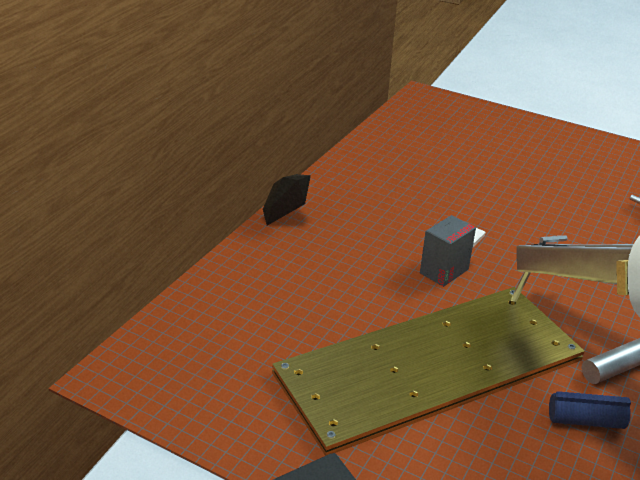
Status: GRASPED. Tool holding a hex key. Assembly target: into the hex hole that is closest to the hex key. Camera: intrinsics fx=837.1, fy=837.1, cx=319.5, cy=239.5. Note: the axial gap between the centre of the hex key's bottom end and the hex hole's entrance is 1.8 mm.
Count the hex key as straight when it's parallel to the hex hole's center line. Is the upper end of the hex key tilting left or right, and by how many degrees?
Right, 11 degrees
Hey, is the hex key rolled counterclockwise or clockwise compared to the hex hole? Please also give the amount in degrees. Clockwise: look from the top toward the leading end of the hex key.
Unclear from this view: probably between 58 degrees clockwise and 5 degrees counterclockwise. I'd look again from closer, or from another side.
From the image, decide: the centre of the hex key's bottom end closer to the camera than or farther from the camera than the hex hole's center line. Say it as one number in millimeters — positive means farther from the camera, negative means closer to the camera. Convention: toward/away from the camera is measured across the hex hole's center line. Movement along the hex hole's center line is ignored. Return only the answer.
0.5
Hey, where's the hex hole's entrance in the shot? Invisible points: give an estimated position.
(512, 302)
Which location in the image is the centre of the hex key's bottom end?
(513, 300)
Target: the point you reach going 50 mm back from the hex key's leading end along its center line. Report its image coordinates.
(544, 238)
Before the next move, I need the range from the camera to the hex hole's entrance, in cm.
55.1 cm
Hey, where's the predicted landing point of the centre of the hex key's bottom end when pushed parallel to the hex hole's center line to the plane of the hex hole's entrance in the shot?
(513, 302)
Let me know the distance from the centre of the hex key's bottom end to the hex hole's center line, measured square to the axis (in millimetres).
0.8 mm
